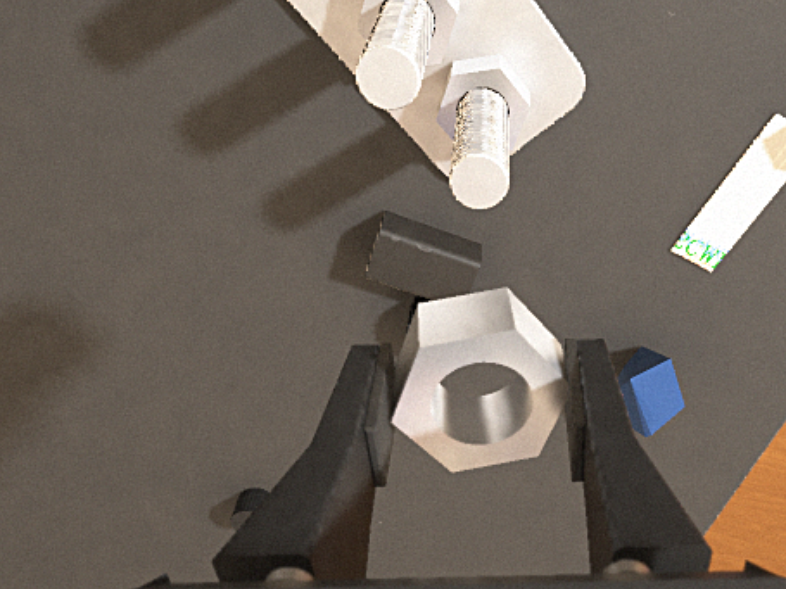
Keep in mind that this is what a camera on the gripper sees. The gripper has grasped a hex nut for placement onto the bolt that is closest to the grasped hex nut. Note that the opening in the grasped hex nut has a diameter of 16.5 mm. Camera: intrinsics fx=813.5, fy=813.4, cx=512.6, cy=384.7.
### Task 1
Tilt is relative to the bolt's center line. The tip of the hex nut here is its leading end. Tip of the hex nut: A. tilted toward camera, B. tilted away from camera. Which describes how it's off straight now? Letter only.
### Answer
B

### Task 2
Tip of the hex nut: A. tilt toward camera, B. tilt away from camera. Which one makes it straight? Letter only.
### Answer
A

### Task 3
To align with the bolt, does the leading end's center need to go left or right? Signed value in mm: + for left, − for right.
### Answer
1.2

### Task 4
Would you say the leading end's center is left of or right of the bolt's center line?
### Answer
Right

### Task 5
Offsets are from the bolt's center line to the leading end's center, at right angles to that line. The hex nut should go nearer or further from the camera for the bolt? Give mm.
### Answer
Further, 7.1 mm.

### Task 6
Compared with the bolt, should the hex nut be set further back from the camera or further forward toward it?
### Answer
Further back

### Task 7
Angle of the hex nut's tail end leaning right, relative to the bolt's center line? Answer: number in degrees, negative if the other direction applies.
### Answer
5.7
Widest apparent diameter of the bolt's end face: 56 px
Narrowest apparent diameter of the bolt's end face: 52 px
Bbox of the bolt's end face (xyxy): [451, 156, 506, 208]
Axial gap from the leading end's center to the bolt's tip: 85.2 mm
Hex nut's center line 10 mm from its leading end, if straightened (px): (474, 394)
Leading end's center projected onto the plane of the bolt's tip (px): (484, 157)
